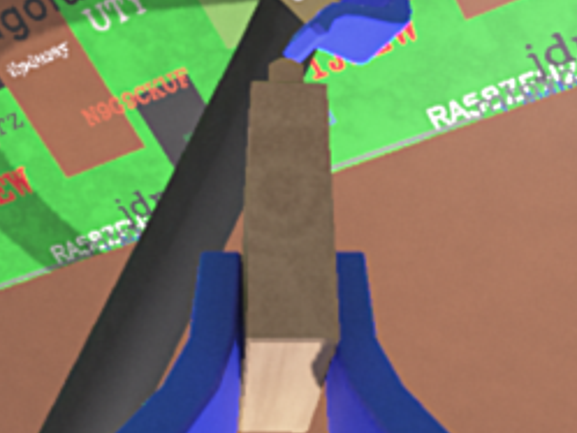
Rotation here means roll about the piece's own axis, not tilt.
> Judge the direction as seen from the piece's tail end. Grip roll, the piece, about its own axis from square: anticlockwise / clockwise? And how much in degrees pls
clockwise, 3°
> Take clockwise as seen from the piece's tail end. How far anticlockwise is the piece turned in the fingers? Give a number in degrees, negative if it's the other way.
-3
